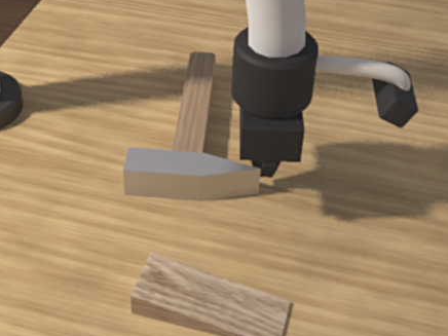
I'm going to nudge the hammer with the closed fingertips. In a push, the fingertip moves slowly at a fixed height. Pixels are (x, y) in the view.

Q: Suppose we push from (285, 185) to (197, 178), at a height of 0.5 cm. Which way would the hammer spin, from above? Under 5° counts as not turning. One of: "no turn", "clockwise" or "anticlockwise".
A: clockwise
